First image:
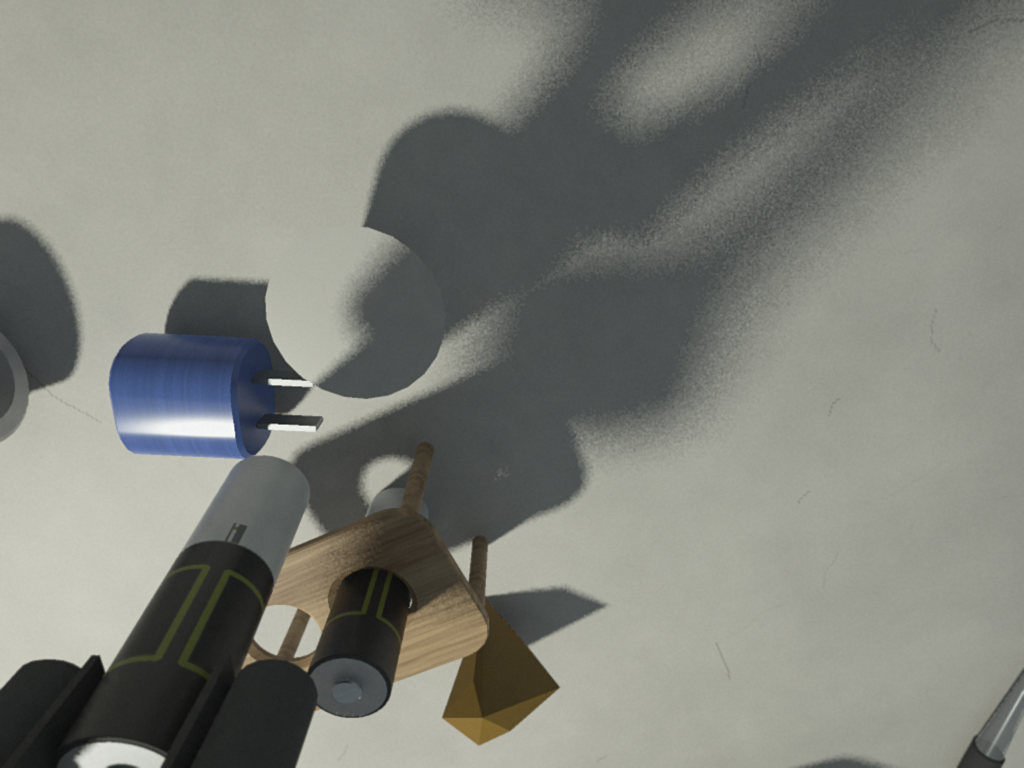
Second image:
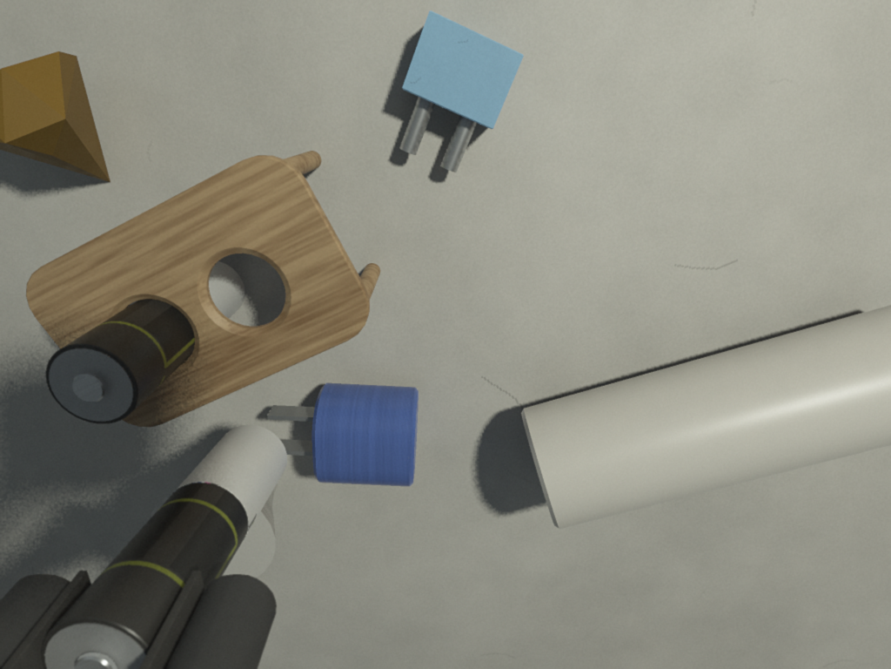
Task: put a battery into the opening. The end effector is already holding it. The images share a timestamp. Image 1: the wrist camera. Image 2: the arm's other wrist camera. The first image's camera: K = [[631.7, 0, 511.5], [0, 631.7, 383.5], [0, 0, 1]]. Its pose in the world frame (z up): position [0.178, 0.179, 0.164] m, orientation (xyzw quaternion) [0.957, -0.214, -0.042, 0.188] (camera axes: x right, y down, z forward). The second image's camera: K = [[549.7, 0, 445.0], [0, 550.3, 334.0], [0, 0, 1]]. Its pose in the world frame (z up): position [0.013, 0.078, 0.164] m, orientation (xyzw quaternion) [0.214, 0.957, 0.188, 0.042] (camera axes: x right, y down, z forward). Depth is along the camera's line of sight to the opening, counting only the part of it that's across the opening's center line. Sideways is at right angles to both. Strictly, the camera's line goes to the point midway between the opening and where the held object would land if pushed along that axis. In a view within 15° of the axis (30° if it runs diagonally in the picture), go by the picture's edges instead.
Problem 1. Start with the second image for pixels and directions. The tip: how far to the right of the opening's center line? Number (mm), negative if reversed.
25.0
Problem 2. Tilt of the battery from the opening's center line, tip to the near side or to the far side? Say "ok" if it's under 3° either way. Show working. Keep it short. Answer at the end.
If it were straight, the battery would be seen about 39° from end-on
It's seen about 35° from end-on
Its rear end leans 39 - 35 = 4° to the near side, so its tip points to the far side
So: far side
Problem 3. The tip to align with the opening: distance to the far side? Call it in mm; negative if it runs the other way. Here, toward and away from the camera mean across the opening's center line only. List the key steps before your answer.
The second image: tip at (253, 455), opening at (244, 293)
The first image: tip at (269, 487), opening at (283, 637)
Let g be the gap along the axis, d the offset away from the second image's camera, and s the offset to the right in the second image
s ≈ 25.0 mm
In the second image it looks 28.7 mm out along the axis: 0.45 g + 0.88 d - 0.18 s = 28.7
In the first image it looks -27.8 mm out along the axis: 0.73 g - 0.66 d - 0.15 s = -27.8
Solving: g = 0.8 mm, d = 37.3 mm
So: -37.3
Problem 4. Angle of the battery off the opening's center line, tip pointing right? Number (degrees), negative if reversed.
5
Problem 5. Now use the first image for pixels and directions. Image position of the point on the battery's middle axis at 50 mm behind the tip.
(171, 682)
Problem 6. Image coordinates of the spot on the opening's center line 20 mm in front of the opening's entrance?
(253, 704)
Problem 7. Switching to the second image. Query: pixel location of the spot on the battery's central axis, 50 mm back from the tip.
(151, 594)
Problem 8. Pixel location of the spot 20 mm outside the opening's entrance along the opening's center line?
(211, 323)
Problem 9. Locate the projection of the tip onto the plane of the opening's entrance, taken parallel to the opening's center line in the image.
(254, 453)
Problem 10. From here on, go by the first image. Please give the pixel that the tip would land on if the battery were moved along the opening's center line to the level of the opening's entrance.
(271, 485)
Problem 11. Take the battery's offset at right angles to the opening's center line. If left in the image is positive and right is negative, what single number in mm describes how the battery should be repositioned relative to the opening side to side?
-19.4 mm
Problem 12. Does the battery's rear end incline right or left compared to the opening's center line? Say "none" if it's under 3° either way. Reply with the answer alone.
right
